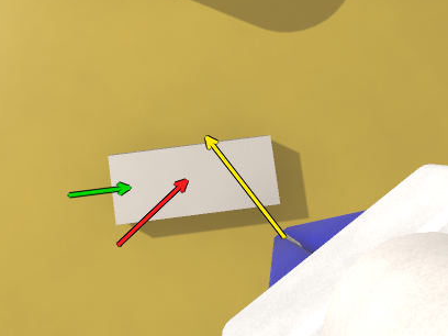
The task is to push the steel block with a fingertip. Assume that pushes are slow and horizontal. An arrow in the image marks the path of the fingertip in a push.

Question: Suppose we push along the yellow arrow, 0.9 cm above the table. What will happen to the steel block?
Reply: It slides, and turns counterclockwise by about 50° (seen from above).
